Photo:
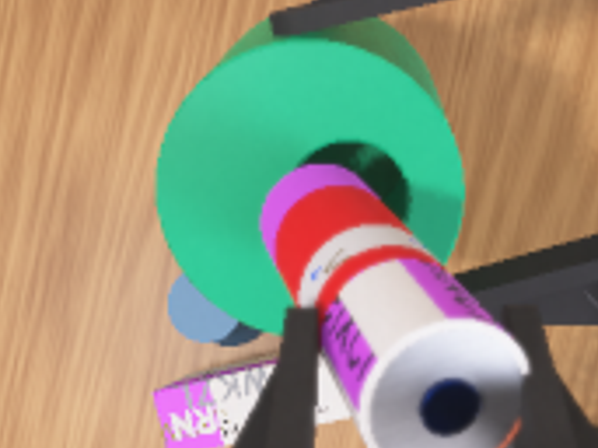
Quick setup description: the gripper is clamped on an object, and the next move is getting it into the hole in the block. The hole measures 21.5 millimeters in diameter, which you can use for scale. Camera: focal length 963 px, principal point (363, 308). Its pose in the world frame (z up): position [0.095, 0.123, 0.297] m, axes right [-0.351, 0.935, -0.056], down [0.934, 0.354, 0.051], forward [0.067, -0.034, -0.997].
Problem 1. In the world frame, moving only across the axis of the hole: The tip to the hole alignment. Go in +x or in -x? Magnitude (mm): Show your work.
Move right ≈ 5.2 mm, along [-0.25, 0.97, -0.09]
Move away from the camera ≈ -3.3 mm, along [0.92, 0.20, -0.33]
x: 5.2 × -0.25 + -3.3 × 0.92 = -4.3 mm
So: -x, 4.3 mm

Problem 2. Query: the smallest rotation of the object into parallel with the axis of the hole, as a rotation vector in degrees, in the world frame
[13, 4, -5]

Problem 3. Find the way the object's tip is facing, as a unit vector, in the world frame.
[-0.21, -0.40, -0.89]

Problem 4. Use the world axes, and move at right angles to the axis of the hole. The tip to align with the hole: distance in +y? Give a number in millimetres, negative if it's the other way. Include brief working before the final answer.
Move right ≈ 5.2 mm, along [-0.25, 0.97, -0.09]
Move away from the camera ≈ -3.3 mm, along [0.92, 0.20, -0.33]
y: 5.2 × 0.97 + -3.3 × 0.2 = 4.4 mm
So: 4.4

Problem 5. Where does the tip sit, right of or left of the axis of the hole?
Left

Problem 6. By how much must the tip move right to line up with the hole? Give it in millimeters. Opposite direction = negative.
5.2

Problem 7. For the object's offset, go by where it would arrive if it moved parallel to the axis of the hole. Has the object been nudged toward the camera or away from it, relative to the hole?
Away from it

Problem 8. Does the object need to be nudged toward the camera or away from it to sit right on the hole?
Toward it

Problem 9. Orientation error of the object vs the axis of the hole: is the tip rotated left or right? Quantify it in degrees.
Left, 15 degrees

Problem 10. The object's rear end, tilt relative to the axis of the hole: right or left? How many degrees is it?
Right, 15 degrees

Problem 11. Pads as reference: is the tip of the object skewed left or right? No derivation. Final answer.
Left

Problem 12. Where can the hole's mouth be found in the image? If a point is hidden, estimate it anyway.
(349, 200)

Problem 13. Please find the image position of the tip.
(318, 220)

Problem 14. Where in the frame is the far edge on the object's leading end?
(313, 274)

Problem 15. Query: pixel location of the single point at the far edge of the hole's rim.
(343, 255)

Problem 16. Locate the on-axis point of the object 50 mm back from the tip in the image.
(398, 333)

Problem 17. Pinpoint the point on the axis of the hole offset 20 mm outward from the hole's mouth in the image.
(347, 235)

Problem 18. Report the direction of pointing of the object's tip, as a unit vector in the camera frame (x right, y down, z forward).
[-0.26, -0.38, 0.89]

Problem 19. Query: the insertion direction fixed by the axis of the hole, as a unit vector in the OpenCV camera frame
[0.00, -0.39, 0.92]

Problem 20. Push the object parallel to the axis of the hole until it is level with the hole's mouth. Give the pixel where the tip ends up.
(319, 214)

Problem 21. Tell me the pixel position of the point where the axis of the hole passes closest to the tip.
(348, 205)
